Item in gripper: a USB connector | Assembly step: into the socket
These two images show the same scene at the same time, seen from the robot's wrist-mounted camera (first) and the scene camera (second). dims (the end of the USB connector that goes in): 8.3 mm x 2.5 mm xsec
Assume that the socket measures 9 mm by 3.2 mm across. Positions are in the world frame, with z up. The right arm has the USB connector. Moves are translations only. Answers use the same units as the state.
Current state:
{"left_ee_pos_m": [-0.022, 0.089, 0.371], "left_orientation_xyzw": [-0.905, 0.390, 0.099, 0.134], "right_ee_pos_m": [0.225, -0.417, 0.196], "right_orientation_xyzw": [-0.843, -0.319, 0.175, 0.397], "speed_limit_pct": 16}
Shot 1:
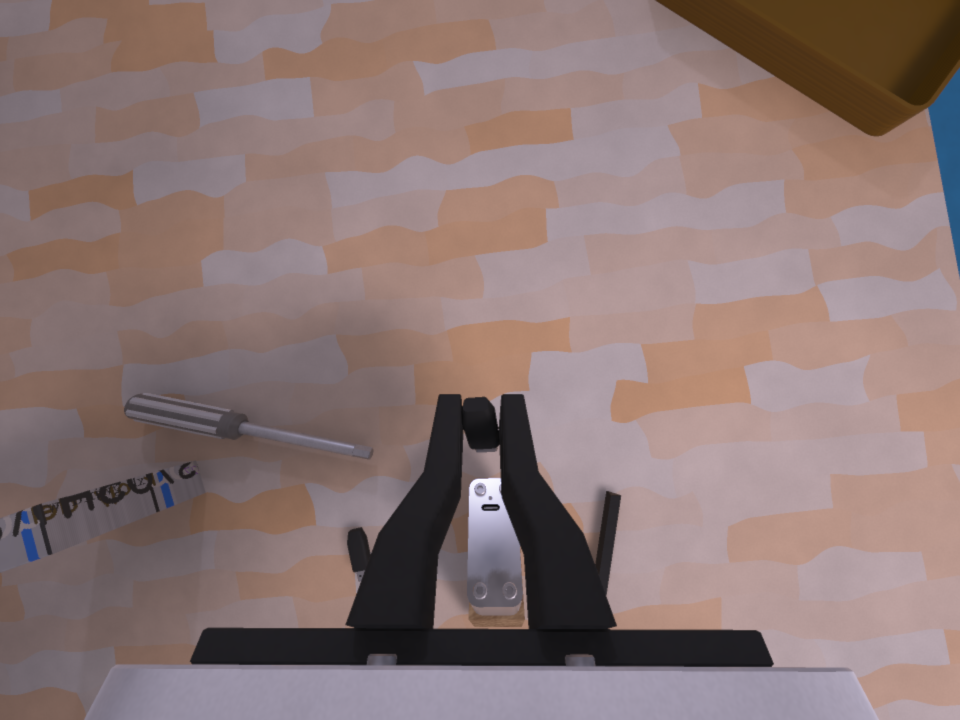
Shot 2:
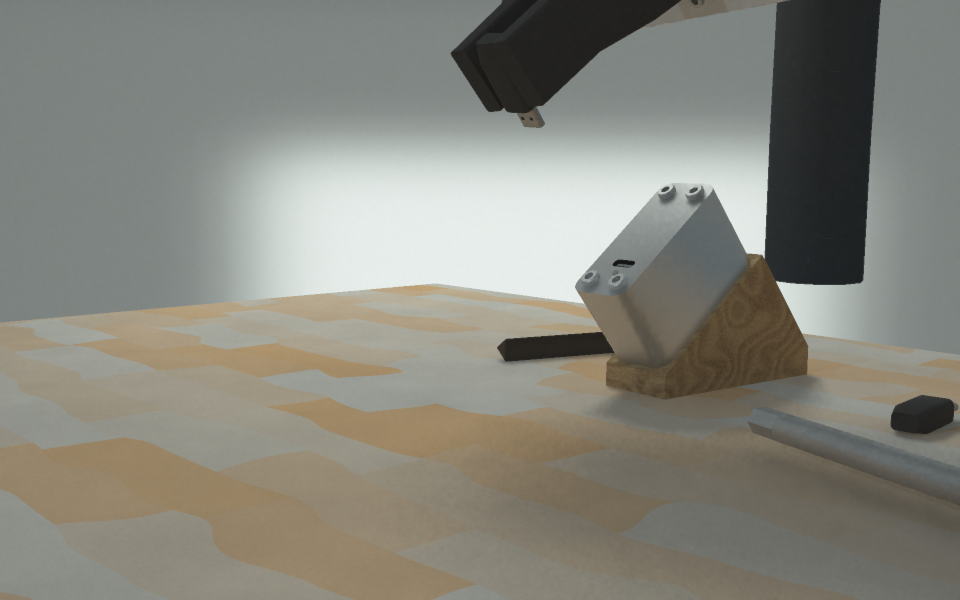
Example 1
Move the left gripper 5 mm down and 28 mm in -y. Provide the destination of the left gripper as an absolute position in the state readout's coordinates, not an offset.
[-0.022, 0.061, 0.366]
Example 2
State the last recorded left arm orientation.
[-0.905, 0.390, 0.099, 0.134]
